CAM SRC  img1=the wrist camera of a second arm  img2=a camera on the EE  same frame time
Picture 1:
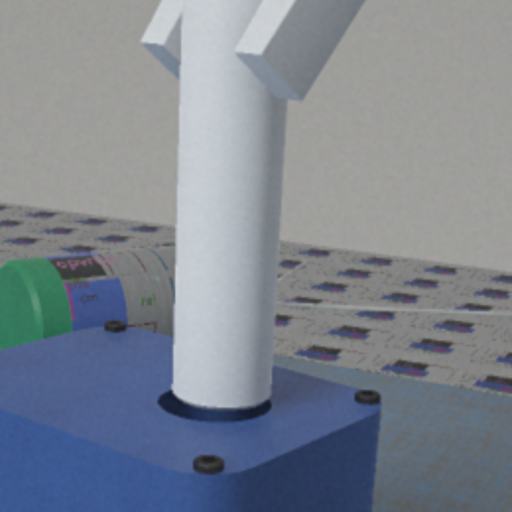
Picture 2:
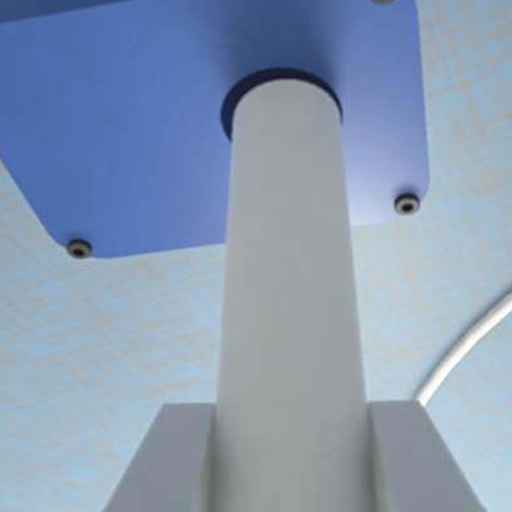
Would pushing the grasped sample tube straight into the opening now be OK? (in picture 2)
Yes. It's lined up and straight, so guide it straight in.
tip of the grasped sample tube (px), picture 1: [221, 395]
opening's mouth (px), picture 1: [214, 402]
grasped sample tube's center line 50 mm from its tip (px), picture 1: [231, 152]
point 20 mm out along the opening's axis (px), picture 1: [218, 310]
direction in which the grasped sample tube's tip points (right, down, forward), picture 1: [-0.05, 0.93, 0.37]
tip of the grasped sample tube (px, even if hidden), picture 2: [286, 120]
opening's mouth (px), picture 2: [281, 118]
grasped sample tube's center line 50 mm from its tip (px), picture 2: [290, 337]
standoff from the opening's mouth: 2 mm
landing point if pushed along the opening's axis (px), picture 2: [286, 114]
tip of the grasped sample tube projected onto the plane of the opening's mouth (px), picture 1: [221, 403]
